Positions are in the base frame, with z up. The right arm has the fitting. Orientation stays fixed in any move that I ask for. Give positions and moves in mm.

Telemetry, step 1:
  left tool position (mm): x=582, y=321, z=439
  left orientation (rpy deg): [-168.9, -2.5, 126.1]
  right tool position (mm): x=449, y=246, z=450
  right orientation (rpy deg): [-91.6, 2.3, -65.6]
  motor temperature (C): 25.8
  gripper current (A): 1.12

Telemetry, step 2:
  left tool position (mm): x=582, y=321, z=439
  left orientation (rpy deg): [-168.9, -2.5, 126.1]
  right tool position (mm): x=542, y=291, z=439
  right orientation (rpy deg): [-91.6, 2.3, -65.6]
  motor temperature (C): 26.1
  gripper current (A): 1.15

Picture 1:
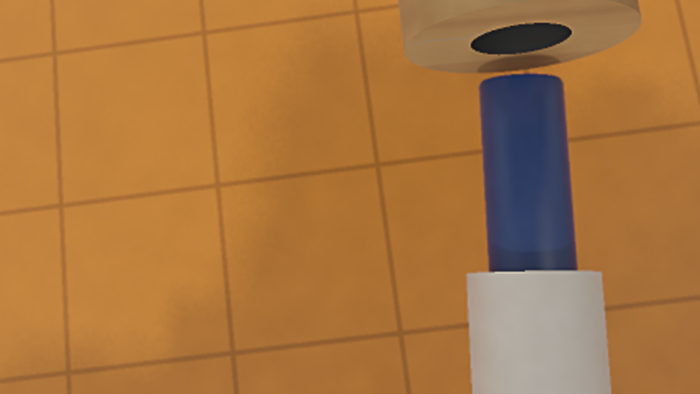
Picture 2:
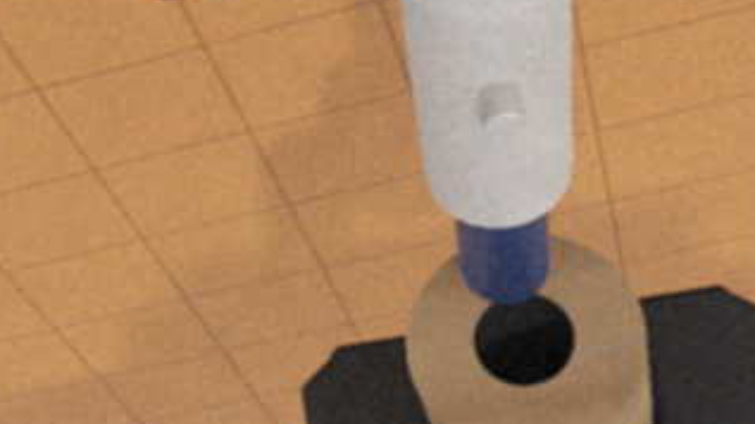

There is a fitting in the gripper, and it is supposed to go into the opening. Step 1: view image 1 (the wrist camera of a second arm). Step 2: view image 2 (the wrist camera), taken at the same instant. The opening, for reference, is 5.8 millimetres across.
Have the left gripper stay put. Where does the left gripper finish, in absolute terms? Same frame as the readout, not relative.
x=582, y=321, z=439
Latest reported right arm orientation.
[-91.6, 2.3, -65.6]
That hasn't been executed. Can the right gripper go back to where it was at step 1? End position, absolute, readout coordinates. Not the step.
x=449, y=246, z=450
